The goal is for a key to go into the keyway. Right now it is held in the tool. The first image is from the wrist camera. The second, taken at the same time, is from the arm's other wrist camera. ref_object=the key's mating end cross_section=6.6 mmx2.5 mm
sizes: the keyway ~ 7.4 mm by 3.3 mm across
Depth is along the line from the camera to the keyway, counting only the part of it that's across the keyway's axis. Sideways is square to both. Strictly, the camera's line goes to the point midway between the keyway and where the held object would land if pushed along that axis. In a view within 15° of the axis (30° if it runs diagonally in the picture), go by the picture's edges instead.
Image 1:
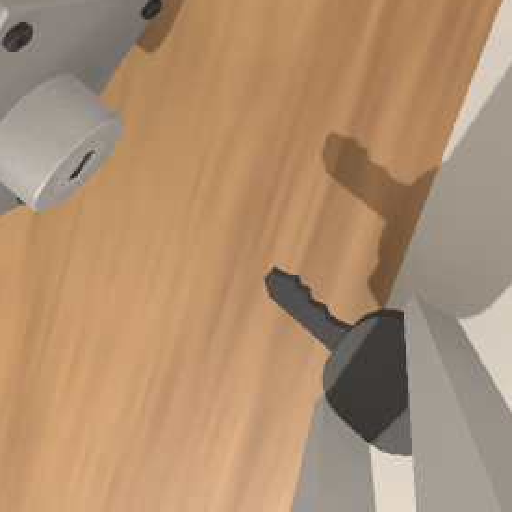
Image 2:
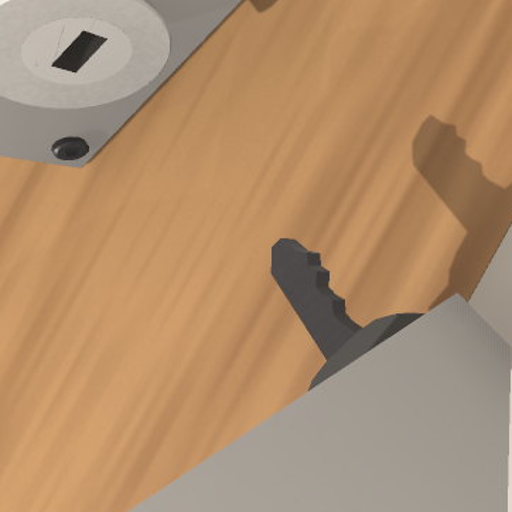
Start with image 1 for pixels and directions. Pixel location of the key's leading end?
(269, 272)
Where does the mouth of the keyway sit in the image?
(81, 165)
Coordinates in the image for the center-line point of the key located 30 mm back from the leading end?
(388, 376)
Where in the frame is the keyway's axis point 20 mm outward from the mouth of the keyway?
(159, 234)
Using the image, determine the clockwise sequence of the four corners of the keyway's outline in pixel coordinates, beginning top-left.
(86, 153), (95, 149), (76, 176), (67, 181)
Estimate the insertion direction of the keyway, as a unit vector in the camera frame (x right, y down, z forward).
[-0.76, -0.64, 0.11]
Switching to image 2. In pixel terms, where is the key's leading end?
(283, 243)
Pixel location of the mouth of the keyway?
(79, 51)
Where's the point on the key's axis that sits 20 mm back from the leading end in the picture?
(355, 351)
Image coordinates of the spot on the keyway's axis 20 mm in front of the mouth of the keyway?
(139, 148)
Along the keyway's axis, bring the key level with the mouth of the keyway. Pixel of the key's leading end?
(159, 57)
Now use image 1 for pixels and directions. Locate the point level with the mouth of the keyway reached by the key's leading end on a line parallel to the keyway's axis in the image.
(117, 139)
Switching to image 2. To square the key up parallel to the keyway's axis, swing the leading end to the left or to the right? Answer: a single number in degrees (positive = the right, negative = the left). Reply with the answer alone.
0
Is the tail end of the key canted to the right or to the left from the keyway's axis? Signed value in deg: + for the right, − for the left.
0
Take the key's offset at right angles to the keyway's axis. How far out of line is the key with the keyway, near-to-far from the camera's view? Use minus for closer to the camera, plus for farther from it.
+5.3 mm
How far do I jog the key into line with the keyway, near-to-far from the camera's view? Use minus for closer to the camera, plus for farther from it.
-5.3 mm
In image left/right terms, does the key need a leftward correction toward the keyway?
Yes
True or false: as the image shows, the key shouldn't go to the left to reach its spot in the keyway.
False
